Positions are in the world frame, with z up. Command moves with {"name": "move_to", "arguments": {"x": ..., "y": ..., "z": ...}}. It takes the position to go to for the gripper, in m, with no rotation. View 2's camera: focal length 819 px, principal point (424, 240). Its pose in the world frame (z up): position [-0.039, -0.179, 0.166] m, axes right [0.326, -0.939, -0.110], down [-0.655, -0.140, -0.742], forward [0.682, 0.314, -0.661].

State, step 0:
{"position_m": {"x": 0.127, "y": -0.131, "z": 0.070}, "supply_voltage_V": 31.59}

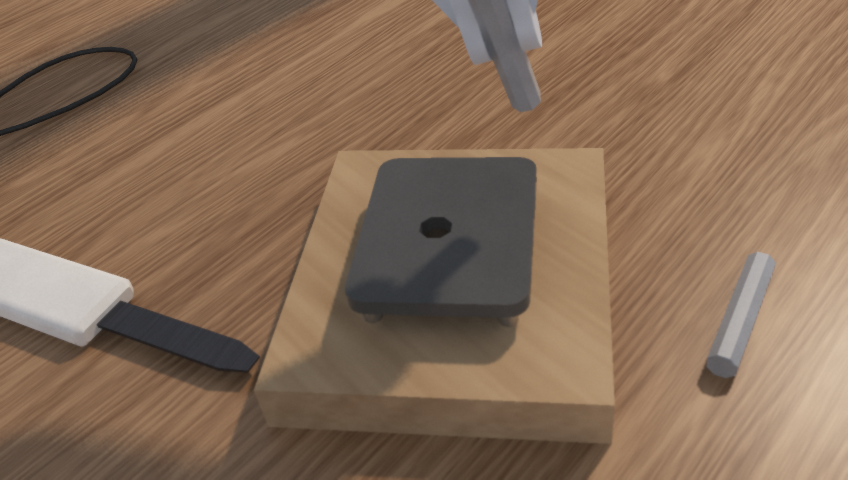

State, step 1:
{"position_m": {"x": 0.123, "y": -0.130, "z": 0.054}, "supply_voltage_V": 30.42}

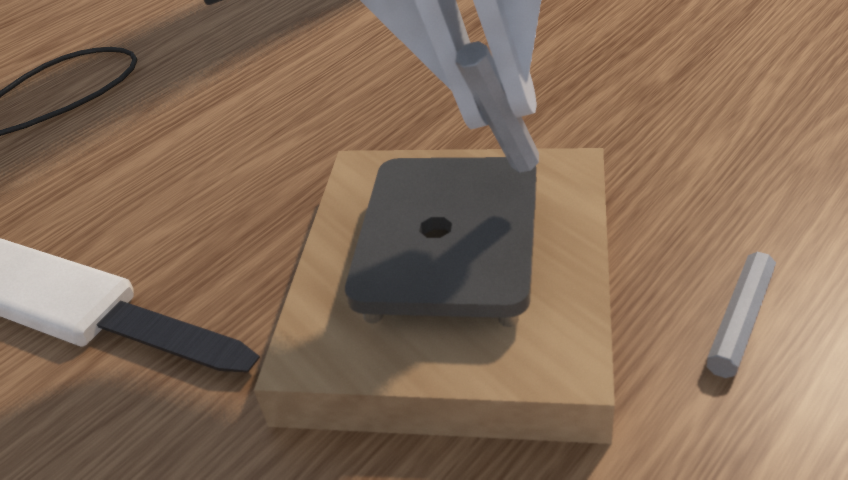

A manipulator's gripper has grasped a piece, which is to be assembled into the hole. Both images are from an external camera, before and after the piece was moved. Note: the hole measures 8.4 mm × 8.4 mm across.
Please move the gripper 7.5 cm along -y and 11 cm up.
{"name": "move_to", "arguments": {"x": 0.123, "y": -0.205, "z": 0.164}}
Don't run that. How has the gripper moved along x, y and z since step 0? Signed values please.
{"x": -0.004, "y": 0.001, "z": -0.016}
